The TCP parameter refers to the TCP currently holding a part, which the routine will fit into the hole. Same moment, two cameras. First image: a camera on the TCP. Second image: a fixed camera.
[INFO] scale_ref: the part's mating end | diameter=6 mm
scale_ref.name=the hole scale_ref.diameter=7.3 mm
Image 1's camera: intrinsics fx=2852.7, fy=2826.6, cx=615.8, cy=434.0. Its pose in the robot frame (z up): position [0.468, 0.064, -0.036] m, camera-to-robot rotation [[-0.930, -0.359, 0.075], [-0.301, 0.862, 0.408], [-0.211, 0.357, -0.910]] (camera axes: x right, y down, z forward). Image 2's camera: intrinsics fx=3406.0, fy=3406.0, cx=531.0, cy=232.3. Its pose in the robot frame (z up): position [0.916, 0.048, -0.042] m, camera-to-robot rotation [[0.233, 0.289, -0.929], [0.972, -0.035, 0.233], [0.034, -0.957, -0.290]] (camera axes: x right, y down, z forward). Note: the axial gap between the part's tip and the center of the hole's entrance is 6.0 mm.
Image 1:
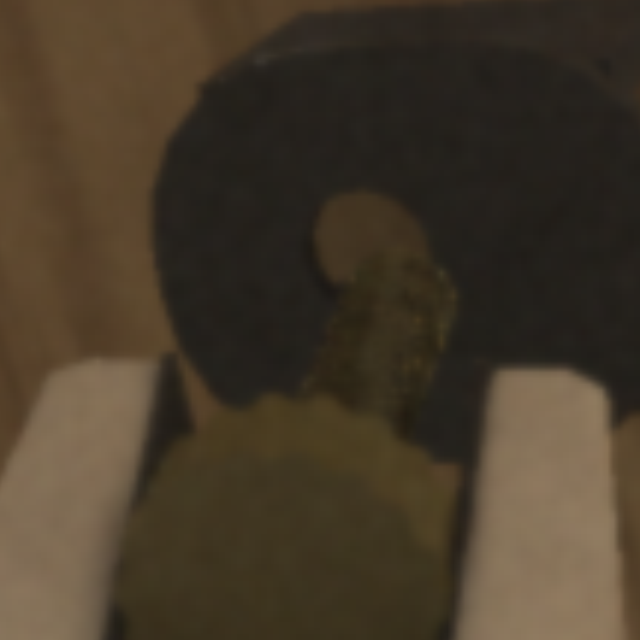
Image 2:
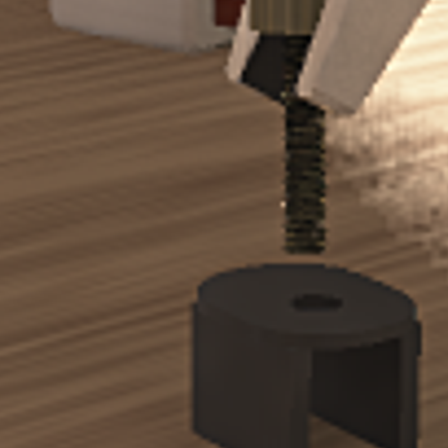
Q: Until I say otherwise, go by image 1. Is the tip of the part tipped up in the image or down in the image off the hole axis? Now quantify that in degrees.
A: Up, 3.0°
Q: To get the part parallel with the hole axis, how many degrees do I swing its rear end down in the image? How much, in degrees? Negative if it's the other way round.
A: -3.0
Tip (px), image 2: (304, 251)
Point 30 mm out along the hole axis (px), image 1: (177, 446)
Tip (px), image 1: (401, 298)
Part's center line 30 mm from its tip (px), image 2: (304, 25)
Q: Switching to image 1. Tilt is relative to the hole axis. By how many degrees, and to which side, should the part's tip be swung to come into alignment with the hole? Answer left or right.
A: 7.7 degrees, right
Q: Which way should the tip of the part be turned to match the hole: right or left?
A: Right
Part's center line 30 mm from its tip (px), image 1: (302, 547)
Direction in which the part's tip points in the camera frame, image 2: [-0.01, 0.99, 0.15]
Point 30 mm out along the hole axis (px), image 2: (318, 82)
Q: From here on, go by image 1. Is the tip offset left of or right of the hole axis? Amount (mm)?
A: Right, 3.8 mm
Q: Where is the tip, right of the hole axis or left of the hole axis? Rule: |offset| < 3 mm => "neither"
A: Right
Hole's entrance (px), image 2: (314, 303)
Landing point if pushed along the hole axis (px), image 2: (304, 294)
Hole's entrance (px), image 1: (366, 254)
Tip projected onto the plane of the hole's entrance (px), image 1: (431, 265)
